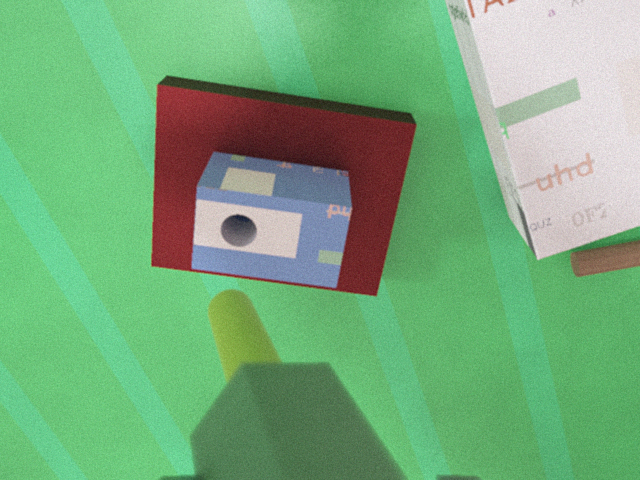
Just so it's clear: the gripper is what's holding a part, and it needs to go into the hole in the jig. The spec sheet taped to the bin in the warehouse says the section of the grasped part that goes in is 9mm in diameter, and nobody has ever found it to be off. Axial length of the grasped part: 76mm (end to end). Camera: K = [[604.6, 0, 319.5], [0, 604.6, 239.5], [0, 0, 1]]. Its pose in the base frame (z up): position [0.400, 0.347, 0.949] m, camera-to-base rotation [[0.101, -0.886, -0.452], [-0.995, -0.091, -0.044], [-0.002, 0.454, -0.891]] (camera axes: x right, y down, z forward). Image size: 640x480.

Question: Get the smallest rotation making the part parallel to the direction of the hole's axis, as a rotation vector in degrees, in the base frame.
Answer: [-14, -15, 0]
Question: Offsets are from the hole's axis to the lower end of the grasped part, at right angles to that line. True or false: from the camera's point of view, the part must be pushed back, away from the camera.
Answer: True
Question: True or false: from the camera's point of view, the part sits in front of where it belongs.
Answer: True
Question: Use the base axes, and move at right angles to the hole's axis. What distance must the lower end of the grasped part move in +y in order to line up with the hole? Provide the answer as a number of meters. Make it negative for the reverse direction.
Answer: 0.0031
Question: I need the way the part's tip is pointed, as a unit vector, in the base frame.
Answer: [-0.25, 0.25, -0.94]
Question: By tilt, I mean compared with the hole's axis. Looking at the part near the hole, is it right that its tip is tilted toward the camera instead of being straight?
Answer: No
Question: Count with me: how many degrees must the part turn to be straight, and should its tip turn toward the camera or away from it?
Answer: 17.2 degrees, toward the camera.
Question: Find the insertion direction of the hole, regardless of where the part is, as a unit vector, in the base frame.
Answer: [0.00, 0.00, -1.00]
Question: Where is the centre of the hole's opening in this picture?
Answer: [238, 230]
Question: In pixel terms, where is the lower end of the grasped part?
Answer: [229, 308]
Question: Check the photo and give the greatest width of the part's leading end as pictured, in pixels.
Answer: 32
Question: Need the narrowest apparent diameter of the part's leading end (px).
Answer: 30
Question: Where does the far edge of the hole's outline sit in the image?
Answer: [234, 246]
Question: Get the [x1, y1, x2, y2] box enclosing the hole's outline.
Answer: [220, 214, 257, 247]
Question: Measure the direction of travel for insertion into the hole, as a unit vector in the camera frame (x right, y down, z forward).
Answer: [0.00, -0.45, 0.89]
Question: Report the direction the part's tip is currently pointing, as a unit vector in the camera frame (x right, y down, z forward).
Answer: [-0.27, -0.23, 0.94]
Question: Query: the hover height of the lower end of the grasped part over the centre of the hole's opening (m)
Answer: 0.0419
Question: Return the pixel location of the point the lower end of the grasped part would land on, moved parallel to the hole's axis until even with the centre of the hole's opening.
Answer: [251, 219]
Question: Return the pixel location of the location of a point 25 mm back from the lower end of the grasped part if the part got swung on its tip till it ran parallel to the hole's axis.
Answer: [209, 393]
